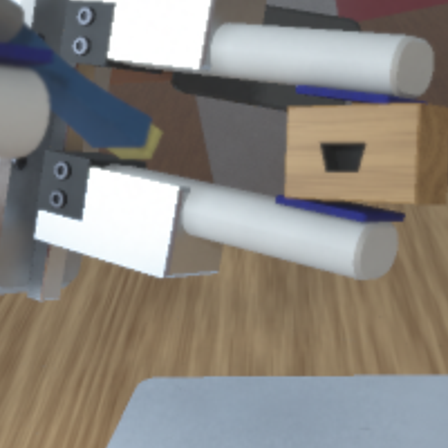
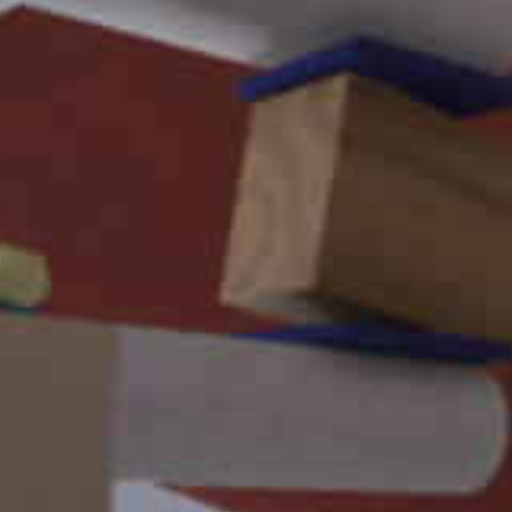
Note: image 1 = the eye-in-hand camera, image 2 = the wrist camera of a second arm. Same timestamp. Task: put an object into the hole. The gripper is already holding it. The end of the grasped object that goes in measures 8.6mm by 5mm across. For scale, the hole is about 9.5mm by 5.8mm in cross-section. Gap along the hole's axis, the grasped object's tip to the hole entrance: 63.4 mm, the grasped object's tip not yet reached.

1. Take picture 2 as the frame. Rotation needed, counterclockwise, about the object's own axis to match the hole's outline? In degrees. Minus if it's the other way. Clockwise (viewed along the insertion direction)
-1

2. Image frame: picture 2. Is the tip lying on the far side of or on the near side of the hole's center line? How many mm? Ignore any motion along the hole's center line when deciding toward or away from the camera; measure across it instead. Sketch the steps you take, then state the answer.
Tip at [24, 266], hole at [337, 229]
Gap along the axis ≈ 63.4 mm
Pushed straight in, it lands at [288, 209]
Its miss has a component of 44.7 px to the near side
Scale that way ≈ 7.53 px/mm
Offset = 44.7 / 7.53 = 5.9 mm
=> Near side, 5.9 mm
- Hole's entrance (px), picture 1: [342, 157]
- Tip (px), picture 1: [139, 146]
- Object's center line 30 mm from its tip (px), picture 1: [37, 71]
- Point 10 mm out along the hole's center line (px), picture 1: [320, 156]
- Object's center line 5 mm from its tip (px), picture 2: [8, 281]
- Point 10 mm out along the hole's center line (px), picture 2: [283, 239]
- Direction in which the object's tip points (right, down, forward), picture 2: [0.62, -0.32, -0.71]
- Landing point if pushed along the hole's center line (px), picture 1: [312, 157]

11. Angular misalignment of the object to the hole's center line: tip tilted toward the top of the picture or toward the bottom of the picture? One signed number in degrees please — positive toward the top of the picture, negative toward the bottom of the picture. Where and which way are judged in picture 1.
-21

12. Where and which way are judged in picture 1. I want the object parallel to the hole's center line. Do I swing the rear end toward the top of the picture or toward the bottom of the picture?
Down
